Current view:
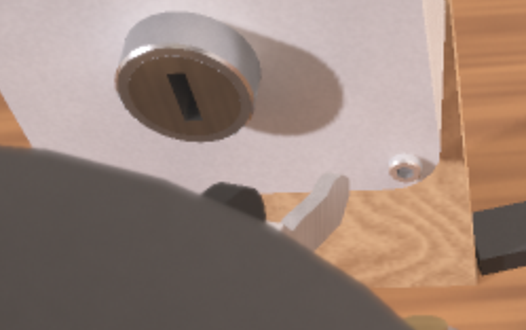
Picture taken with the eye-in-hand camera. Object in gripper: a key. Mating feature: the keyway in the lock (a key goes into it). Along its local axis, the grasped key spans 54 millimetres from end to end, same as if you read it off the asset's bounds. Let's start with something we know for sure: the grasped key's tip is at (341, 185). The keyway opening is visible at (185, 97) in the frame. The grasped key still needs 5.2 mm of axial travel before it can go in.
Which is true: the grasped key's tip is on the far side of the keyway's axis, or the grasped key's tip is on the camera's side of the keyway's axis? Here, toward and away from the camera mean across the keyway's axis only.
far side
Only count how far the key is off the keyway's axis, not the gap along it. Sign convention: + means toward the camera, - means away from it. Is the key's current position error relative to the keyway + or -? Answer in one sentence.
The error is -.
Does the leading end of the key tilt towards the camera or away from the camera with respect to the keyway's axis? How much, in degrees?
away, 24°
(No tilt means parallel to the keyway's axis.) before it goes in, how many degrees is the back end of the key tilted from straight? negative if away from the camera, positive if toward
+24°
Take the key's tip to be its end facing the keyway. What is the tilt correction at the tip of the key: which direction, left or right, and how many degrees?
Left, 21°
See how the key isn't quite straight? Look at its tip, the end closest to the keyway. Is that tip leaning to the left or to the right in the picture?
Right
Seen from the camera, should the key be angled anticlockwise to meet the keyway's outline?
Yes
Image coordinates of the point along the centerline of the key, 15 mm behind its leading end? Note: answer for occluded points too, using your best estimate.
(299, 228)
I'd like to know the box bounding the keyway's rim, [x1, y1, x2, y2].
[166, 72, 203, 120]
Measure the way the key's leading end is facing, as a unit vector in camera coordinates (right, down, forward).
[0.23, -0.43, 0.87]
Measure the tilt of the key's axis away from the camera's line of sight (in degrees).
30°
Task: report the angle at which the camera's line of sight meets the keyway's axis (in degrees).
47°
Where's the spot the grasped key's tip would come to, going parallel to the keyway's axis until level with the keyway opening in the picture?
(344, 157)
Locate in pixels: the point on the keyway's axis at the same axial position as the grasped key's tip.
(178, 126)
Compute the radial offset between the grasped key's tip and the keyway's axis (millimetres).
22.8 mm
